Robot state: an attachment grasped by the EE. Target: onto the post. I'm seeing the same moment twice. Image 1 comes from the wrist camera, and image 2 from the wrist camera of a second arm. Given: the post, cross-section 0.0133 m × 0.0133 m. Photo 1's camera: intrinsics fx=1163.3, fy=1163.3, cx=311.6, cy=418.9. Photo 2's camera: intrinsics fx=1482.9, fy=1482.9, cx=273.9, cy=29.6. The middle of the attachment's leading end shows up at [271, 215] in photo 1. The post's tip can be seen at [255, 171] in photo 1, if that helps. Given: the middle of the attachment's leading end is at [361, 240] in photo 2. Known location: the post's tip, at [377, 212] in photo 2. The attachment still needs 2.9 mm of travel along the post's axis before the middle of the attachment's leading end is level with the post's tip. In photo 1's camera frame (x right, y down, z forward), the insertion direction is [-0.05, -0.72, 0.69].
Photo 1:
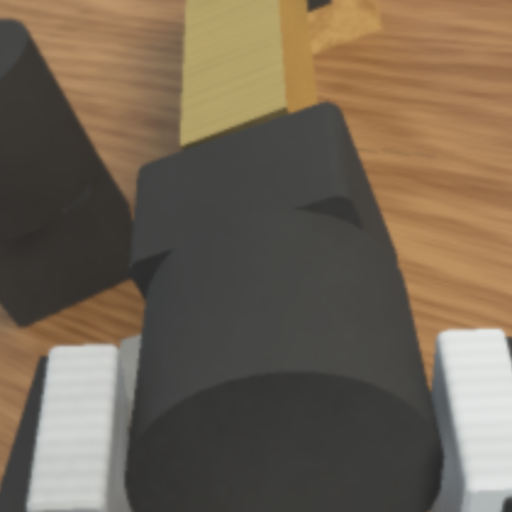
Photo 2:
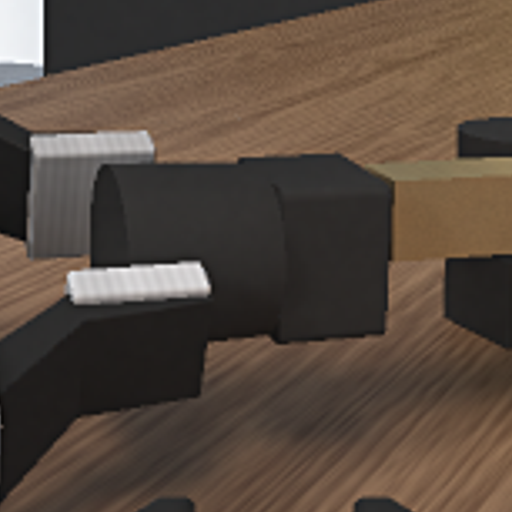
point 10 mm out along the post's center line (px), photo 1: [257, 223]
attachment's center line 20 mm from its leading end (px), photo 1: [277, 327]
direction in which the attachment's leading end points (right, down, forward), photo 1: [-0.05, -0.72, 0.69]
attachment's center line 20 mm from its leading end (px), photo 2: [244, 248]
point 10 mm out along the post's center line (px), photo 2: [320, 215]
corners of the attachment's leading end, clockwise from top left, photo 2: [337, 150], [393, 185], [387, 338], [332, 290]
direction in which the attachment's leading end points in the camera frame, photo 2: [0.95, -0.02, 0.31]
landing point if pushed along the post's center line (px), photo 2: [377, 239]
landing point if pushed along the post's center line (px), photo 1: [271, 201]

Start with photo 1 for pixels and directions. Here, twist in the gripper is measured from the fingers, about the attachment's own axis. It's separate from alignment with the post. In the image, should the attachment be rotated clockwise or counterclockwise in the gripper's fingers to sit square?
clockwise

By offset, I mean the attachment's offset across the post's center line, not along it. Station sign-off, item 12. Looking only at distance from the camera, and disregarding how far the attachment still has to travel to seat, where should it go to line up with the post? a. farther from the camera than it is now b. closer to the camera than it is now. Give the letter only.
b

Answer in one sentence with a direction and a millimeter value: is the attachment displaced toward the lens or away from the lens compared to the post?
It is displaced 4.3 mm away from the lens.

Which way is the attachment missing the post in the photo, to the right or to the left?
It's missing it to the right.

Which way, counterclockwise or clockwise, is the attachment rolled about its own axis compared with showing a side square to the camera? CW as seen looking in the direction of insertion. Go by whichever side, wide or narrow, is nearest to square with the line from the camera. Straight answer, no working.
counterclockwise

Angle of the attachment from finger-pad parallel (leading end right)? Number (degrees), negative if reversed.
0

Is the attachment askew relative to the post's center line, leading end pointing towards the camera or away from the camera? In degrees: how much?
0°
